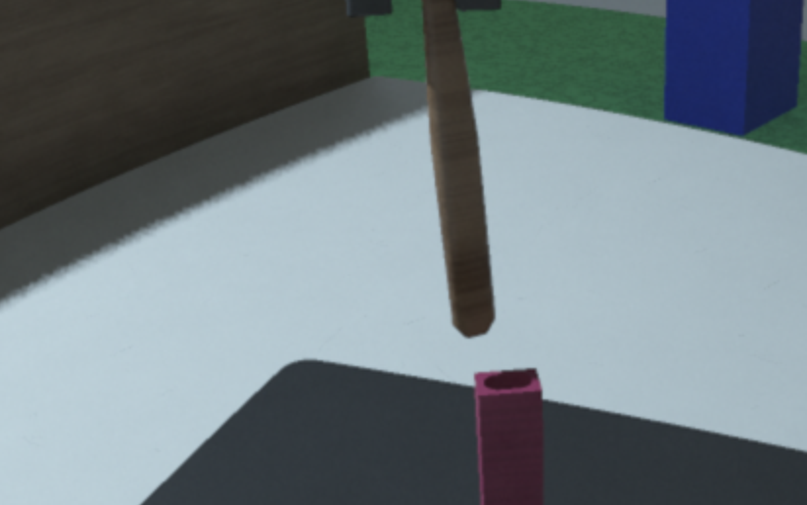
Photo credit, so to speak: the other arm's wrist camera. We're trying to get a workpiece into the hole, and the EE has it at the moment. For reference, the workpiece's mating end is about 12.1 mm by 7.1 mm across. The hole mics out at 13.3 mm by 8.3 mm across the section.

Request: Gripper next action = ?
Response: Tilt the workpiece's top 3 degrees right, pivoting on its lower end. Roll it 14 degrees clockwise, as seen from its top. Shift the workpiece 8.2 mm right and 6.9 mm to the near side. Then push it straight in.
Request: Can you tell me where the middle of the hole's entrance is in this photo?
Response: [507, 381]
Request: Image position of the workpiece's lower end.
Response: [475, 332]
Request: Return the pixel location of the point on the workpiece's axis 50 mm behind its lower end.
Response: [456, 160]
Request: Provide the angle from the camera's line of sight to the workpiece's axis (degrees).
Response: 60 degrees
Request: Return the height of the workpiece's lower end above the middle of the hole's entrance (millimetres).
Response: 11.6 mm
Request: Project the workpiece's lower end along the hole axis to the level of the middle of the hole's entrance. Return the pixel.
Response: [477, 369]
